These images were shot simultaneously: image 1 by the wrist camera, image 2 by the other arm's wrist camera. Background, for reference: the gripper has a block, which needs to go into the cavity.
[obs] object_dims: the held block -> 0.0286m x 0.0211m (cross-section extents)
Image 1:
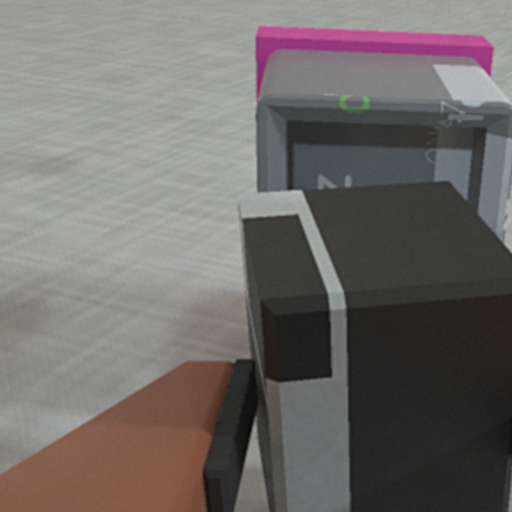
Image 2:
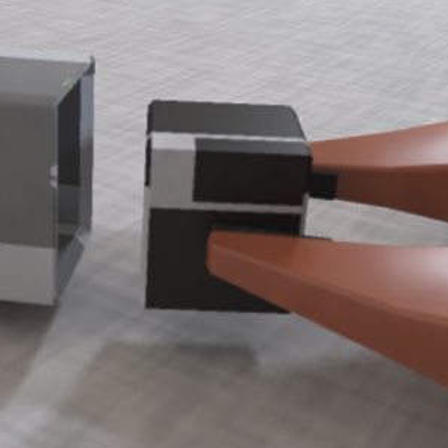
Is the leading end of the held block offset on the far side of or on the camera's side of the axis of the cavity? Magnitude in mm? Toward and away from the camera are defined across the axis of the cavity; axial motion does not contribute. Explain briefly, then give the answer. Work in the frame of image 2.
Image 2: leading end at [143, 200], cavity at [76, 175]
Image 1: leading end at [346, 313], cavity at [381, 256]
Let g be the gap along the axis, d the offset away from image 2's camera, and s the offset downward in image 2
s ≈ 3.3 mm
In image 2 it looks 11.6 mm out along the axis: 0.98 g + 0.21 d = 11.6
In image 1 it looks -4.9 mm across the axis (right is positive): 0.81 d - 0.59 s = -4.9
Solving: g = 12.6 mm, d = -3.6 mm
Answer: Camera's side, 3.6 mm
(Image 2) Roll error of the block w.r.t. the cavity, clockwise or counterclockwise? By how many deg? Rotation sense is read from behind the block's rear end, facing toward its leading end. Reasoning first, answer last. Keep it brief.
Across its leading end, its midline runs from [140, 269] to [146, 127]
Matched to the cavity, that would run from [140, 271] to [146, 125]
So it's rolled about 3° counterclockwise
Answer: Counterclockwise, 3°
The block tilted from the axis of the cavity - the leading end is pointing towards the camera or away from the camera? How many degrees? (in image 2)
Towards, 8°
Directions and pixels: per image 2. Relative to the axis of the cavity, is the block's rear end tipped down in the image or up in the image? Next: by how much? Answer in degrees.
Up, 3°
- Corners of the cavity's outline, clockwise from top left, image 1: [285, 124], [490, 132], [463, 368], [286, 366]
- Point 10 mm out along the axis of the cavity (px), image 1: [387, 291]
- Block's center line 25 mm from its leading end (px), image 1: [397, 443]
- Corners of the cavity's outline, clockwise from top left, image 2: [91, 74], [89, 226], [60, 284], [61, 112]
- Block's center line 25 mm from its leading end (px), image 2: [291, 206]
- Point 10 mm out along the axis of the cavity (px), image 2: [133, 180]
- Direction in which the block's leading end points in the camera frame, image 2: [-1.00, -0.04, -0.02]
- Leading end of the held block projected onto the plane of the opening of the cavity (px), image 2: [70, 194]
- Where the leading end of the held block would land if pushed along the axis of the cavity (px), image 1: [342, 268]
